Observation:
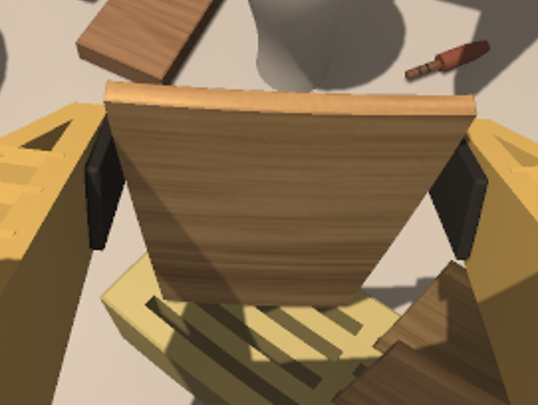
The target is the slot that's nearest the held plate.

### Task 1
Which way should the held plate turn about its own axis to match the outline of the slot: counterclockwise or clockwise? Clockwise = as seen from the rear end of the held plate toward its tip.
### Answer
clockwise
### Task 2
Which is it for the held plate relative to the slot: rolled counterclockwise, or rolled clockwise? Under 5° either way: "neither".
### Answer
counterclockwise
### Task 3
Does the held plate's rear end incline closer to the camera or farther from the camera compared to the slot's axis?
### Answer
closer
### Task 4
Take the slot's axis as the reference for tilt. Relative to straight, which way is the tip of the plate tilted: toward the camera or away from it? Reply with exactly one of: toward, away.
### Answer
away
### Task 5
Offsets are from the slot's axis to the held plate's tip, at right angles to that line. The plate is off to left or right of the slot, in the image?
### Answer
Left
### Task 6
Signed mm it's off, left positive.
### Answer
2 mm
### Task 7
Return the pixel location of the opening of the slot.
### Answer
[264, 305]
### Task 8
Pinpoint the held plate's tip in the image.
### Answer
[255, 300]
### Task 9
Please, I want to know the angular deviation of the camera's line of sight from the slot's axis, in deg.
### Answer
15.7
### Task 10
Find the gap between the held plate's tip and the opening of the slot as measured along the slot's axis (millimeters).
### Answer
2
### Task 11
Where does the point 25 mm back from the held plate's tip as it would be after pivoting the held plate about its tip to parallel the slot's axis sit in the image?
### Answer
[261, 264]
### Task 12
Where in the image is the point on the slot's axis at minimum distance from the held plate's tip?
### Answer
[265, 303]
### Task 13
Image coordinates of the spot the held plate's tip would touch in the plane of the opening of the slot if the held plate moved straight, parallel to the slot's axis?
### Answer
[254, 302]
